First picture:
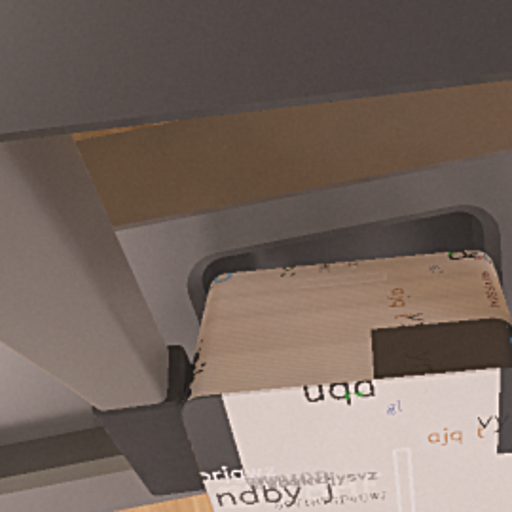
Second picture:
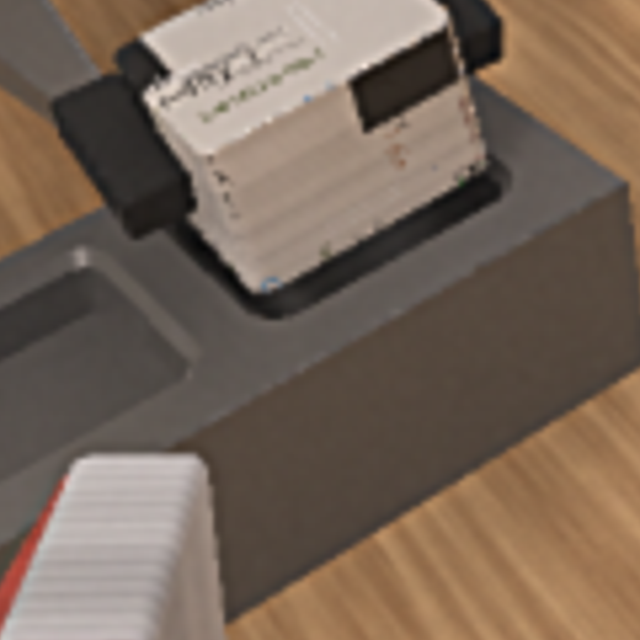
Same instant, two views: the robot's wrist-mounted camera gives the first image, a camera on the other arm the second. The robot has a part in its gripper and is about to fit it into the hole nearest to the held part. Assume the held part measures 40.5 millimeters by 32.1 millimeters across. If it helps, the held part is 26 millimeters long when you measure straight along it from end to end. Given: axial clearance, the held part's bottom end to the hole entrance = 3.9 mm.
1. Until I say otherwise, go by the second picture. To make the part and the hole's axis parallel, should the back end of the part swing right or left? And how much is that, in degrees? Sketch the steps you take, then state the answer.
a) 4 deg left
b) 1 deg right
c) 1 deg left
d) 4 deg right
Leading end at (327, 178)
20 mm back along its center line: (290, 72)
If it were straight, that would be at (298, 67)
The difference has a component of 9.5 px left
At about 7.04 px/mm, that's 9.5 / 7.04 = 1.3 mm
Its back end leans asin(1.3 / 20) = 4° that way, so its leading end points right
Answer: d
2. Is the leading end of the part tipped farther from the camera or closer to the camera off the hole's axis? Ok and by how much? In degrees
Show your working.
Leading end at (327, 178)
20 mm back along its center line: (290, 72)
If it were straight, that would be at (298, 67)
The difference has a component of 2.3 px closer to the camera
At about 3.91 px/mm, that's 2.3 / 3.91 = 0.6 mm
Its back end leans asin(0.6 / 20) = 2° that way, so its leading end points farther from the camera
Answer: 2 deg farther
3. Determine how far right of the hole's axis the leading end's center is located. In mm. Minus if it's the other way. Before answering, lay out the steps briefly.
Leading end at (327, 178), hole at (333, 197)
Gap along the axis ≈ 3.9 mm
Pushed straight in, it lands at (332, 198)
Its miss has a component of 1.2 px left
Scale that way ≈ 6.62 px/mm
Offset = 1.2 / 6.62 = 0.2 mm
Answer: -0.2
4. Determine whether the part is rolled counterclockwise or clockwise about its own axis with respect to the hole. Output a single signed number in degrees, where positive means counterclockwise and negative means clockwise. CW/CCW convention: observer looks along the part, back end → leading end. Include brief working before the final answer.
Across its leading end, its midline runs from (210, 243) to (440, 115)
Matched to the hole, that would run from (214, 248) to (435, 111)
So it's rolled about 4° clockwise
Answer: -4
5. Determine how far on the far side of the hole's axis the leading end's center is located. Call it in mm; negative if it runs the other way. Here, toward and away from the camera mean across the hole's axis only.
-0.2
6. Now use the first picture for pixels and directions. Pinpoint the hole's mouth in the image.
(359, 335)
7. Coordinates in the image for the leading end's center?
(360, 351)
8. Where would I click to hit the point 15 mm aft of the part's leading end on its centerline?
(363, 417)
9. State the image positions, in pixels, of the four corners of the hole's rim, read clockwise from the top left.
(193, 269), (485, 212), (495, 390), (254, 437)
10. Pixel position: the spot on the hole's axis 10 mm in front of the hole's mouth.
(365, 375)
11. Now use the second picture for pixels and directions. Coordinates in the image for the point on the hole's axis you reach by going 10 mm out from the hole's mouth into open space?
(319, 144)
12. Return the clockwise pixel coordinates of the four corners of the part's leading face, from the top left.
(165, 192), (388, 69), (495, 164), (258, 299)
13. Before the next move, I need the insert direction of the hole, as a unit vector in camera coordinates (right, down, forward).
[0.13, 0.69, 0.71]
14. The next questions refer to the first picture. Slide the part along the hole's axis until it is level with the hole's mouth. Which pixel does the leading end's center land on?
(357, 336)
